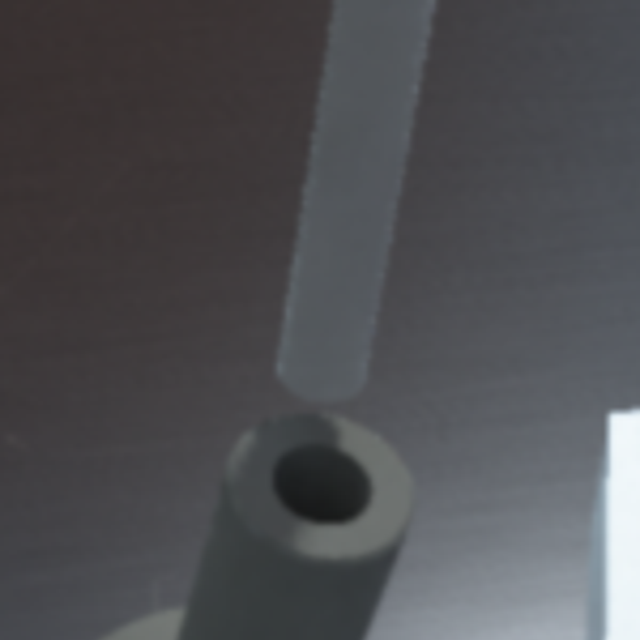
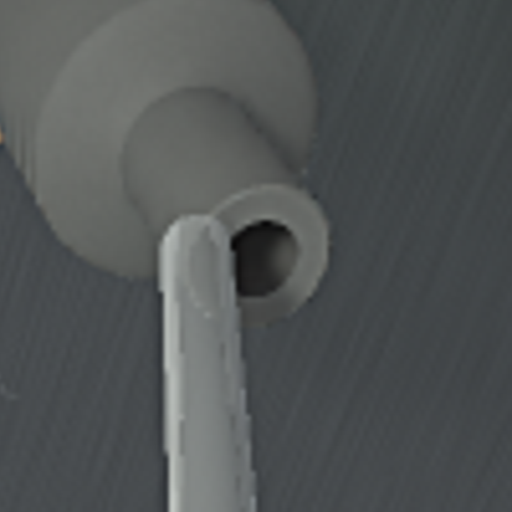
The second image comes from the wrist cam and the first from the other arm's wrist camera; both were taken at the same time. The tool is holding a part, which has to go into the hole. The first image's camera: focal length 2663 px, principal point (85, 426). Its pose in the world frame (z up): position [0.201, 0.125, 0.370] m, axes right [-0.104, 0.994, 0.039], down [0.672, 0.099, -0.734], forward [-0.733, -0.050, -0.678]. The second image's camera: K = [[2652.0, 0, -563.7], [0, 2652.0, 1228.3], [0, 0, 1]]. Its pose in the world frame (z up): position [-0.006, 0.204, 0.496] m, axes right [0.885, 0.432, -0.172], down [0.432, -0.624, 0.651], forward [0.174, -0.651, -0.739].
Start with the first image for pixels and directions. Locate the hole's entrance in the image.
(322, 484)

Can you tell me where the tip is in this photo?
(320, 374)

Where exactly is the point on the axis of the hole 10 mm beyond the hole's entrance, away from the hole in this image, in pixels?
(353, 394)

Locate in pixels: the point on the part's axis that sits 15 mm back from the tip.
(350, 200)

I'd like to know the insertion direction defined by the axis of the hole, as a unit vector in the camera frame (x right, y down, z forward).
[-0.14, 0.62, 0.77]

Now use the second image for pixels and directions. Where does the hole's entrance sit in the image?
(259, 259)

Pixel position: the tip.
(196, 248)

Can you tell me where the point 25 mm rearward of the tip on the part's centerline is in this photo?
(202, 345)

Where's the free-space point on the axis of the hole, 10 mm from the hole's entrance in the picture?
(286, 297)

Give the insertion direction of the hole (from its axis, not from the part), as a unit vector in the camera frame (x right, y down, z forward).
[0.00, -0.63, 0.78]

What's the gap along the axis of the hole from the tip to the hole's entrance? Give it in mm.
3.2 mm

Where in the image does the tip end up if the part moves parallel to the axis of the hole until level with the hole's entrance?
(188, 236)

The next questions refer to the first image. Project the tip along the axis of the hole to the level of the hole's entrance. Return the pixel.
(311, 402)

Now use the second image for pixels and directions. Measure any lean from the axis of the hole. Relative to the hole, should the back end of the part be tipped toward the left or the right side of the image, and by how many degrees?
Toward the right side, 11 degrees

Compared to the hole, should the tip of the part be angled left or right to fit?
Left.

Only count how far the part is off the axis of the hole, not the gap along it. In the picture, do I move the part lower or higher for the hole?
Move it lower in the picture.

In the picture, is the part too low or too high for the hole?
It's too high in the picture.

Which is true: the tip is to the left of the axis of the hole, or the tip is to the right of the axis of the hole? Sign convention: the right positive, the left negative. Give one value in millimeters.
-7.0

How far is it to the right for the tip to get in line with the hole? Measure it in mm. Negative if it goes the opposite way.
+7.0

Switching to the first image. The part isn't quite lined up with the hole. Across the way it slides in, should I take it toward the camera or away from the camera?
toward

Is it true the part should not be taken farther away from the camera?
Yes
